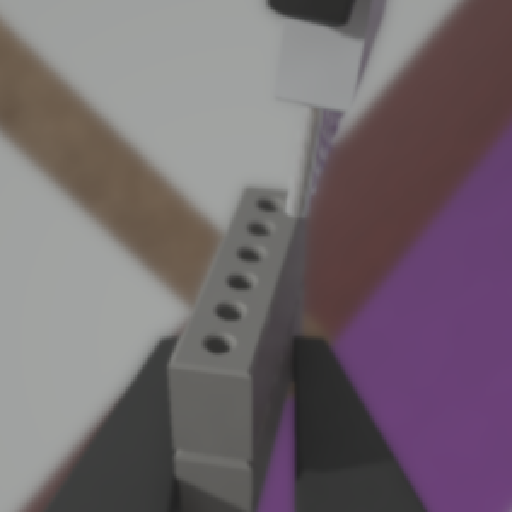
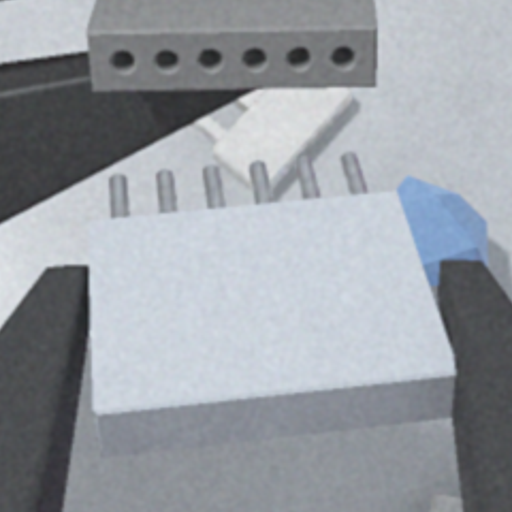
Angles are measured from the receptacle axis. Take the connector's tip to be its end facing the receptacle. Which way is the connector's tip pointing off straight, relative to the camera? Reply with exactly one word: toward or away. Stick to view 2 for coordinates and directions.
toward
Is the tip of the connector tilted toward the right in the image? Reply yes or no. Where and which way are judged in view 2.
no
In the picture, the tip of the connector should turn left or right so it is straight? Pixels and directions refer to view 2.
right
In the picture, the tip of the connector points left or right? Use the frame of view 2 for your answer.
left
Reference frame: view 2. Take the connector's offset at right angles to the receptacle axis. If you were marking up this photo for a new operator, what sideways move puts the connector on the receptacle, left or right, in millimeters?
Left, 1.2 mm
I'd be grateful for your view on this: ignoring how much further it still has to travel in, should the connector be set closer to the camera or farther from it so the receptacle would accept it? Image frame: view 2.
closer
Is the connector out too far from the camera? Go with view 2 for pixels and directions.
Yes
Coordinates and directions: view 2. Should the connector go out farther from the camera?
No
